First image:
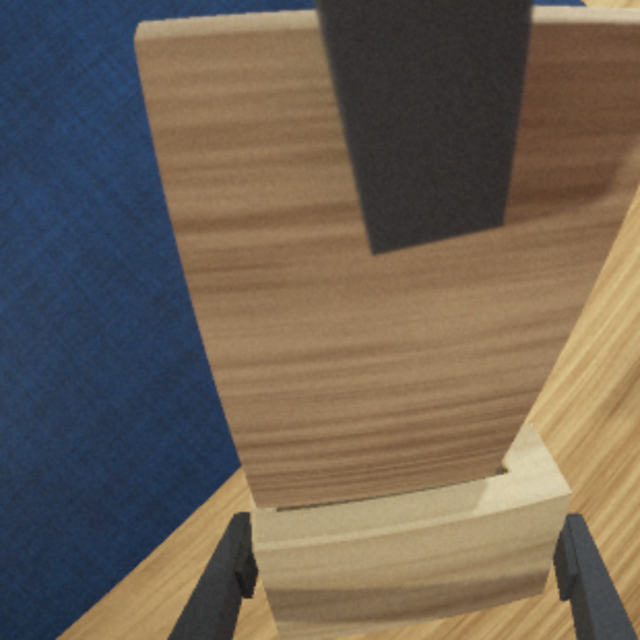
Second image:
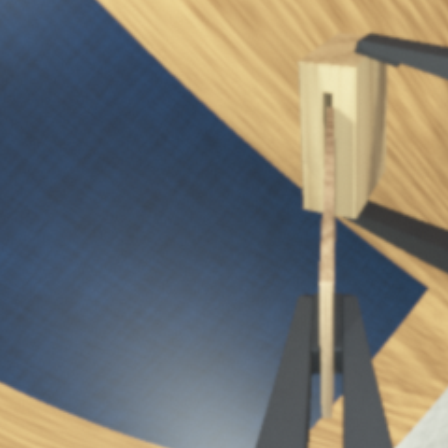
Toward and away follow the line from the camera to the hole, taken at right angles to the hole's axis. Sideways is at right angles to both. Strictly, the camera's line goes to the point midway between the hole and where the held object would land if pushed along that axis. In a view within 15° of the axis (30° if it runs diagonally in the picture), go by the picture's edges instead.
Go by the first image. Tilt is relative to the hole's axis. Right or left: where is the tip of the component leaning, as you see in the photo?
left
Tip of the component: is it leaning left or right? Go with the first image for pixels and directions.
Left.
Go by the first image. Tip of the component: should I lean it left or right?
Right.
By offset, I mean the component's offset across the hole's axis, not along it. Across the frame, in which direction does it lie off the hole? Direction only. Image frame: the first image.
left
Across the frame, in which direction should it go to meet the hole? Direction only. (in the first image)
right
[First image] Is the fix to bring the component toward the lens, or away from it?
Away from the lens, 3 mm.
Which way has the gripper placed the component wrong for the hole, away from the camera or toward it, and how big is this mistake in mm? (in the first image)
Toward the camera, 3 mm.
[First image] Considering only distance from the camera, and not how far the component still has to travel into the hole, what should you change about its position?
Move it farther from the camera
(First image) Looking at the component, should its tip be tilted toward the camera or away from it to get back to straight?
toward
